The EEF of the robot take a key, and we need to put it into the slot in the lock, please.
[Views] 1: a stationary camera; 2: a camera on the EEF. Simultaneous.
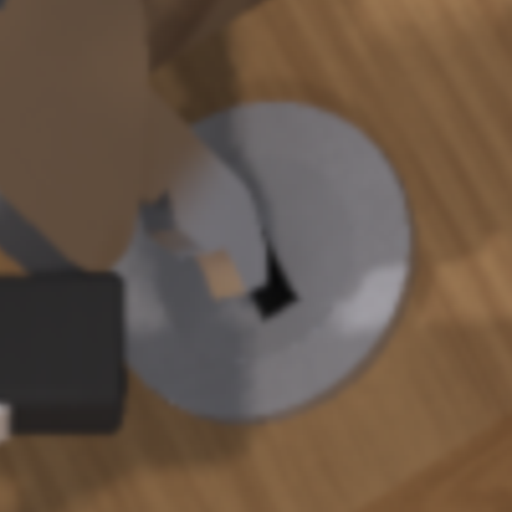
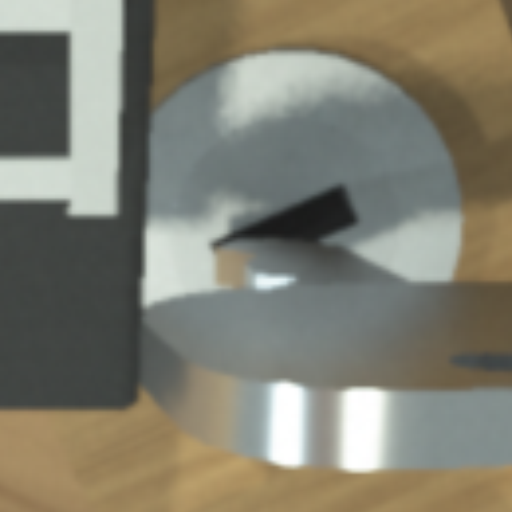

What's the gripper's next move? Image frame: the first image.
Tilt the key's rear end 5 deg right and 9 deg down in the image, pivoting on its tip. Turn it 25 deg counterclockwise, as seen from its rear end. Shift the key 1.0 mm left and 2.0 mm up in the image. Then slide it straight in.
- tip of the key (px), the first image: (250, 269)
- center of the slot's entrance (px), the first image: (254, 257)
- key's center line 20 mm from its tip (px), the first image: (122, 140)
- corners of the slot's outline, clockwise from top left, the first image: (209, 214), (244, 192), (299, 300), (264, 322)
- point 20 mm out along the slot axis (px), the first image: (147, 168)
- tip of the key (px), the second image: (256, 257)
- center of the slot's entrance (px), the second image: (284, 232)
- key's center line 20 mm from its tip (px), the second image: (349, 313)
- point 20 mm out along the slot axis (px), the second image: (322, 309)
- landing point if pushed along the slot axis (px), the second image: (252, 246)
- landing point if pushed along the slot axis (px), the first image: (266, 283)

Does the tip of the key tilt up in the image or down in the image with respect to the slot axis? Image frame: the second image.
down

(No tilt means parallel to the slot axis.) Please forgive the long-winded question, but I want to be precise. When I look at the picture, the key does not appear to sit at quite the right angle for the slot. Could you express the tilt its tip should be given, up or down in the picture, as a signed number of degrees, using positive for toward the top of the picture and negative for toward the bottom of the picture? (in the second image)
+4°

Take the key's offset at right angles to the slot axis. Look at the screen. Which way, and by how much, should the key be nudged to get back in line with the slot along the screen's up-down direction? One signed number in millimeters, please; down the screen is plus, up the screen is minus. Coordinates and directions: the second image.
-0.9 mm
